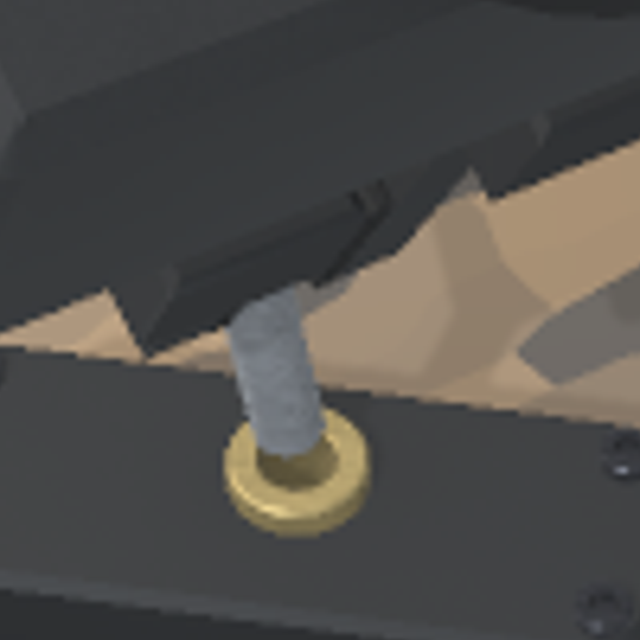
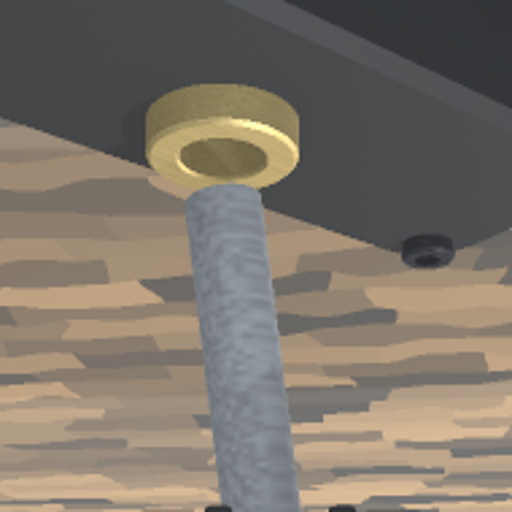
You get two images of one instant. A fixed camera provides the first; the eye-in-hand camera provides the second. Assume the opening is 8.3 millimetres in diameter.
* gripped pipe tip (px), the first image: (288, 426)
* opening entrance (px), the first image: (297, 457)
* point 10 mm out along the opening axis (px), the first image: (294, 396)
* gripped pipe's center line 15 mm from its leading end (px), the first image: (267, 340)
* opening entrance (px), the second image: (222, 160)
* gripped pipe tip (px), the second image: (222, 201)
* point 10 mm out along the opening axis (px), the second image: (221, 262)
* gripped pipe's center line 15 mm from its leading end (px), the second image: (241, 352)
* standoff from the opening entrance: 3.3 mm
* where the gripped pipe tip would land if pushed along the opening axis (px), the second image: (222, 168)
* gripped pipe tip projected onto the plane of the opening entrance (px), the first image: (289, 445)
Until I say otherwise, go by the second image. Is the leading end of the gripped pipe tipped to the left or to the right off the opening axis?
left
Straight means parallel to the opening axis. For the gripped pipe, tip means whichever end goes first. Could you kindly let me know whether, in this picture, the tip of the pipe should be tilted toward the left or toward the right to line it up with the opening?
The tip should be tilted toward the right.
